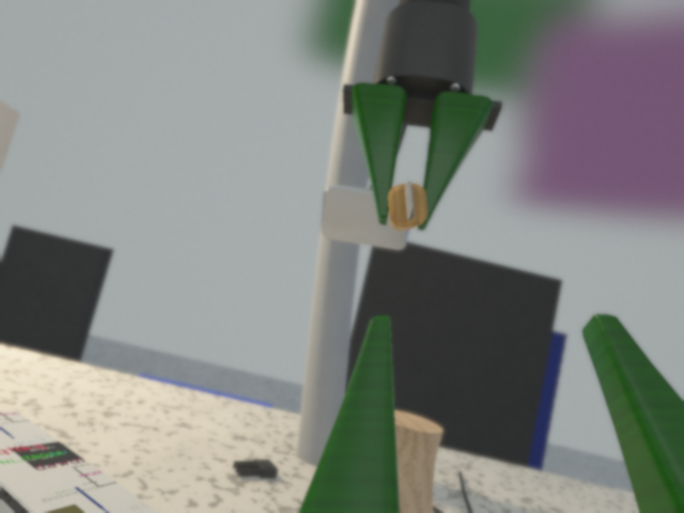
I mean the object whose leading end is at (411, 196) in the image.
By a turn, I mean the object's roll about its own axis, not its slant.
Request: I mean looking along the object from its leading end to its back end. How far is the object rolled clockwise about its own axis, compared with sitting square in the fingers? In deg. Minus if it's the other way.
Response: -13
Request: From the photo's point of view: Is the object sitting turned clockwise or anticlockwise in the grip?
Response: Anticlockwise
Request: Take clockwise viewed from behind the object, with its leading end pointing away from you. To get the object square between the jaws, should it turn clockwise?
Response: No
